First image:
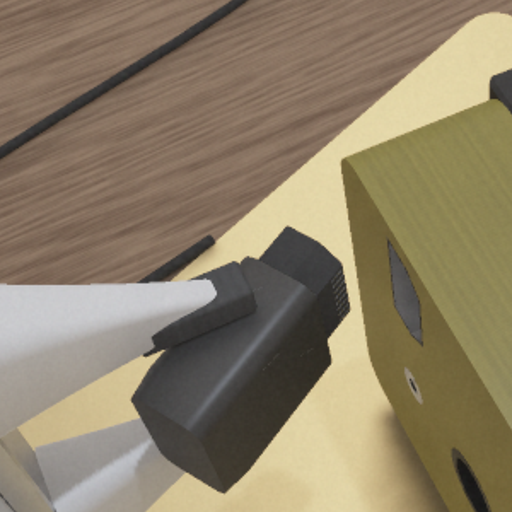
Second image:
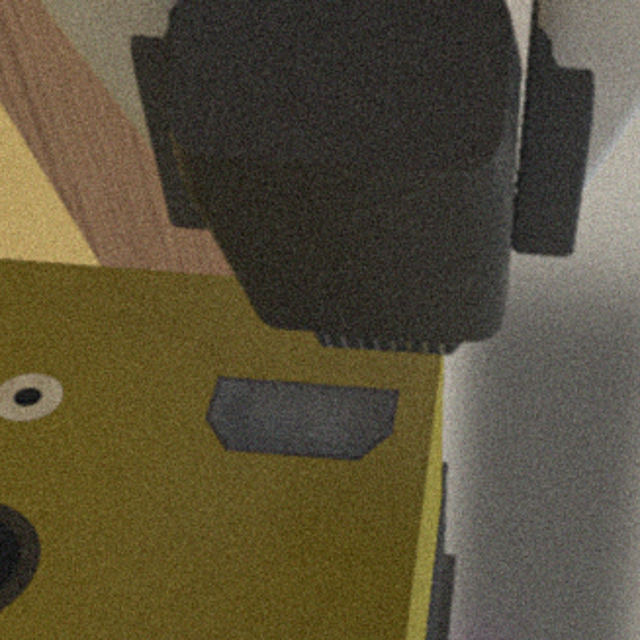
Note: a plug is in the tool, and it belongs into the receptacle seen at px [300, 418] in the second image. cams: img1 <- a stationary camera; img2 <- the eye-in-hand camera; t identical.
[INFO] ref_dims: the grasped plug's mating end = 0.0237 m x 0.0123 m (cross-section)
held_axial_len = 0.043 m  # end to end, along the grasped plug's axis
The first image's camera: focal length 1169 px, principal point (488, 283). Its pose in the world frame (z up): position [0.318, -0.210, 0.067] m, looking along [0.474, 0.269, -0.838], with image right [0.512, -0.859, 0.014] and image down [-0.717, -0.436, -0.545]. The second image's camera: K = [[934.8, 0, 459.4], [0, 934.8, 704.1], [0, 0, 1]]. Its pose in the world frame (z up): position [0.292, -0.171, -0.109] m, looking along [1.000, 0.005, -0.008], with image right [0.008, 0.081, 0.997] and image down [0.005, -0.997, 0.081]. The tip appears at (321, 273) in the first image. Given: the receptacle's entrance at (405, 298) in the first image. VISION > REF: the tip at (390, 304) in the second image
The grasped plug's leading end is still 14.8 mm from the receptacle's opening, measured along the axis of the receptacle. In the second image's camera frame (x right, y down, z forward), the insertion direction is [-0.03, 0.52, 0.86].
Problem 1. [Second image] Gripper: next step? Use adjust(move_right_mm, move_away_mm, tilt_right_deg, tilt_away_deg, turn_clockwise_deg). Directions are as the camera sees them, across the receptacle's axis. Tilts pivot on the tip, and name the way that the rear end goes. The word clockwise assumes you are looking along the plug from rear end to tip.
adjust(-13.1, -3.2, 7, 30, 0)
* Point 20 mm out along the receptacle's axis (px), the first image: (316, 337)
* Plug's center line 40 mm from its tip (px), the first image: (191, 433)
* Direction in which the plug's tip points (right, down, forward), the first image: [0.52, -0.72, 0.46]
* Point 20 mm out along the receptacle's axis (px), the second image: (281, 288)
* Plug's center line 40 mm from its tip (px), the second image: (344, 95)
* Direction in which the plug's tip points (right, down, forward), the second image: [0.02, 0.01, 1.00]
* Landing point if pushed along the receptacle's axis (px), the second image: (393, 397)
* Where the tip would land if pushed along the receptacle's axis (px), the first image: (390, 244)
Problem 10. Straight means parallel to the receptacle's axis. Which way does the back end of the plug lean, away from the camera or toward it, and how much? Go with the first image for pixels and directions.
Toward the camera, 16 degrees.
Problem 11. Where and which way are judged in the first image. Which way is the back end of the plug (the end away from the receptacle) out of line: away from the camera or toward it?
Toward it
